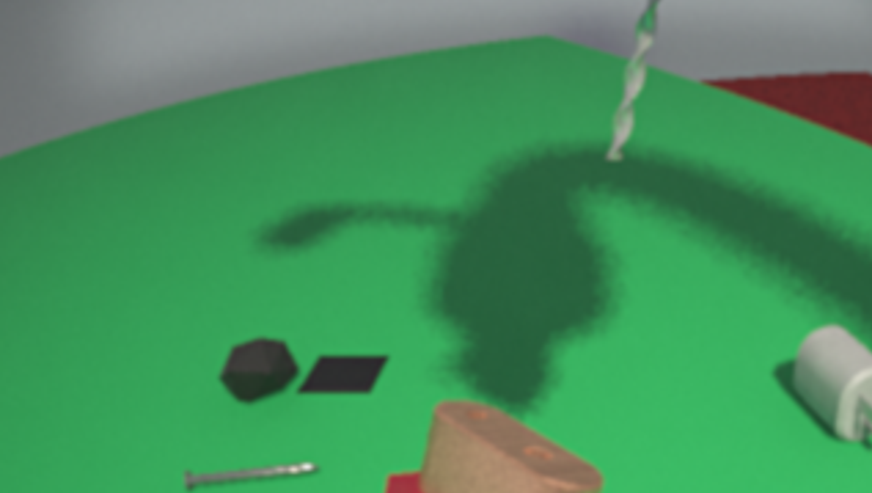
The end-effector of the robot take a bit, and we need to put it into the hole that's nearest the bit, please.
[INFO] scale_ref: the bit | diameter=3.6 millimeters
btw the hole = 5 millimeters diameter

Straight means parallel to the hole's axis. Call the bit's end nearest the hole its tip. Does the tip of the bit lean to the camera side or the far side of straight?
It leans to the far side, by 21.9°.

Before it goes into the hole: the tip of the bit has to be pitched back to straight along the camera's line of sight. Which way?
Toward the lens

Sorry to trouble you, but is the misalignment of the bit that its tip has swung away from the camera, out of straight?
Yes

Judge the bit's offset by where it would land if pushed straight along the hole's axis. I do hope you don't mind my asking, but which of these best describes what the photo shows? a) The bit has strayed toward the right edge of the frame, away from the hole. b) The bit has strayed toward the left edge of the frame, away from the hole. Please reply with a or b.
b

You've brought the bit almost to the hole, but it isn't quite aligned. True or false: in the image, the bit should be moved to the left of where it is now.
False

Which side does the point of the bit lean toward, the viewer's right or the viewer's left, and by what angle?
The viewer's right, 2.4°

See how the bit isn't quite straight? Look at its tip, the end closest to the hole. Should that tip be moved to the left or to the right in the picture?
Left

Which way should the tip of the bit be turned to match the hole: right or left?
Left
